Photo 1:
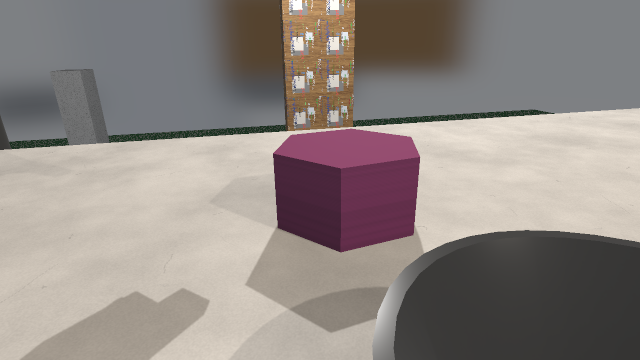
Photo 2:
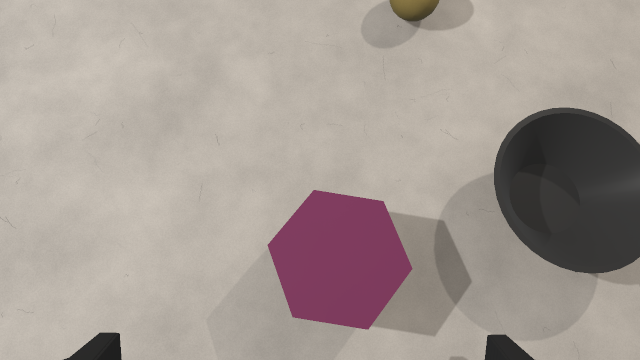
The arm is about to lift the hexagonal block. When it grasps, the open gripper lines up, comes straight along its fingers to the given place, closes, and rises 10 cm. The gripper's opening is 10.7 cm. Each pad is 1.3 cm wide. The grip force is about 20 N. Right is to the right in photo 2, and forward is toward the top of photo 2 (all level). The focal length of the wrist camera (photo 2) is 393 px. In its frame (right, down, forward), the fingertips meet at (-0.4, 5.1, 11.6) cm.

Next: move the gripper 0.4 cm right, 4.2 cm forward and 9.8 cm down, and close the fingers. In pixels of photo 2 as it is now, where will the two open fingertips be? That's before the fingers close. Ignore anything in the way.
(218, 241) and (408, 243)

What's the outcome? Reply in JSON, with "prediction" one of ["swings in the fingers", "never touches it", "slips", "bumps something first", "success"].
{"prediction": "success"}

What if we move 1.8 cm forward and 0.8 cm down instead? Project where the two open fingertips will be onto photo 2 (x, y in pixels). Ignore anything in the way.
(139, 288) and (468, 291)

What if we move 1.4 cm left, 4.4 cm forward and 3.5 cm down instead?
(139, 220) and (402, 223)

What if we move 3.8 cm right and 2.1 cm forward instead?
(255, 276) and (596, 280)
